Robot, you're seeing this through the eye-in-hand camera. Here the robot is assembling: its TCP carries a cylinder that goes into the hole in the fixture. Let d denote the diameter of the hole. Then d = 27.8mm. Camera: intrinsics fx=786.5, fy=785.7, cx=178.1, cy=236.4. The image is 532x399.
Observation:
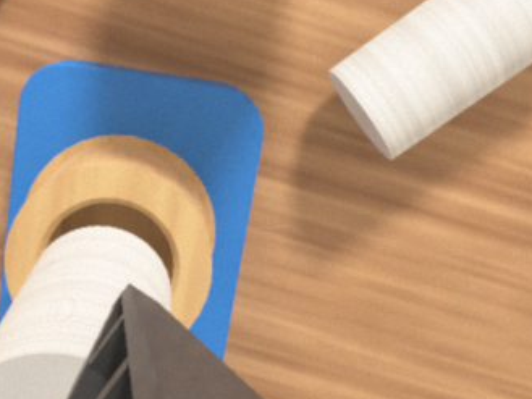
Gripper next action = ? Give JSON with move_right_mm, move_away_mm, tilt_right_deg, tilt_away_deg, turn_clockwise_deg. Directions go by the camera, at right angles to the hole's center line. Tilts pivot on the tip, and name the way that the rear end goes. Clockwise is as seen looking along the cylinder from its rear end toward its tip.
{"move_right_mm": 0.0, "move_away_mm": 0.0, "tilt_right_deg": 0, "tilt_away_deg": 0, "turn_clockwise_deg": 0}
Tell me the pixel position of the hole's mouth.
(108, 267)
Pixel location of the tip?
(100, 294)
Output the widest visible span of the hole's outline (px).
131 px
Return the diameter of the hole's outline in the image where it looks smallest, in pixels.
123 px
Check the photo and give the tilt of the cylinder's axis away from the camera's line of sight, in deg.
20.1°
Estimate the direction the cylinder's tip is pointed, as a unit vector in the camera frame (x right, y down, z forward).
[0.00, -0.26, 0.97]
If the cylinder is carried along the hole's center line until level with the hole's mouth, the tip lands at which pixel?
(108, 267)
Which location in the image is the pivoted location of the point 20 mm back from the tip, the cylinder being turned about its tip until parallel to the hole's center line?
(88, 334)
